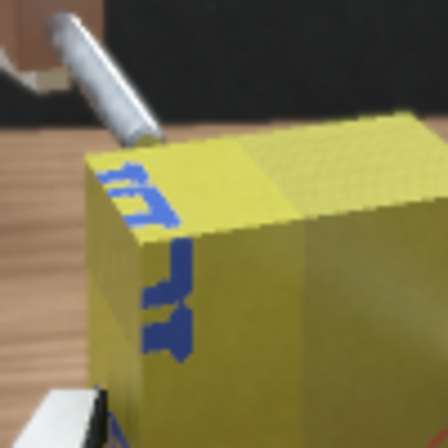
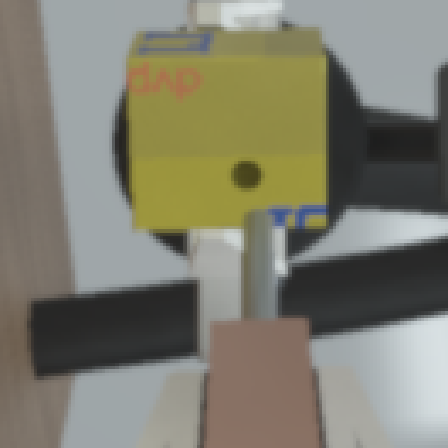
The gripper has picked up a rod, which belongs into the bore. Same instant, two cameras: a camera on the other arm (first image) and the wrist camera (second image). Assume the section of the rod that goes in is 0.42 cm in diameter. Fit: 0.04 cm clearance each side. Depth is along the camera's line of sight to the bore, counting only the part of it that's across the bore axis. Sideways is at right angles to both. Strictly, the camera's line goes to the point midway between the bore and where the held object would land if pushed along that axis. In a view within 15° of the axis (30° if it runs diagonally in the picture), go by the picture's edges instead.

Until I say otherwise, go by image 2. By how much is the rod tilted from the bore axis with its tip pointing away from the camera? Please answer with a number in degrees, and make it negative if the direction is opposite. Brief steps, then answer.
If it were straight, the rod would be seen about 23° from end-on
It's seen about 23° from end-on
Its rear end leans 23 - 23 = 0°
Final answer: 0

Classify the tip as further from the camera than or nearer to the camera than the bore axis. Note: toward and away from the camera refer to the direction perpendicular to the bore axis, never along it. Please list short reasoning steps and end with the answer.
Image 2: tip at (257, 221), bore at (246, 175)
Image 1: tip at (147, 149), bore at (194, 282)
Let g be the gap along the axis, d the offset away from image 2's camera, and s the offset to the right in image 2
s ≈ 1.9 mm
In image 2 it looks 6.2 mm out along the axis: 0.35 g + 0.94 d - 0.01 s = 6.2
In image 1 it looks 13.1 mm out along the axis: 0.51 g + 0.39 d + 0.77 s = 13.1
Solving: g = 24.8 mm, d = -2.6 mm
Final answer: nearer
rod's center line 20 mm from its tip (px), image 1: (98, 80)
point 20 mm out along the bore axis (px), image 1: (133, 192)
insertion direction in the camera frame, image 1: [0.40, 0.20, -0.90]
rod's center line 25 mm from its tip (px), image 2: (259, 305)
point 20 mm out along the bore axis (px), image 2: (243, 225)
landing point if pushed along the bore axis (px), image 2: (259, 158)
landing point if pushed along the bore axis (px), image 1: (225, 254)
